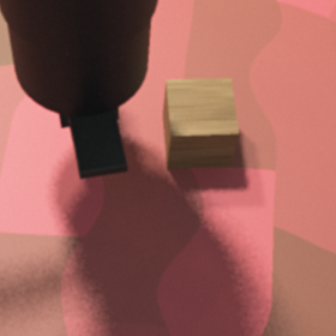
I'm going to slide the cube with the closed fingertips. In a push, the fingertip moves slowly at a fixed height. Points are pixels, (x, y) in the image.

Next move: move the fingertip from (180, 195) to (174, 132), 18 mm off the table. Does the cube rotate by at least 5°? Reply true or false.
true

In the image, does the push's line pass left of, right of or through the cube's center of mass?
Left of it

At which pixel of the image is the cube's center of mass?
(198, 123)
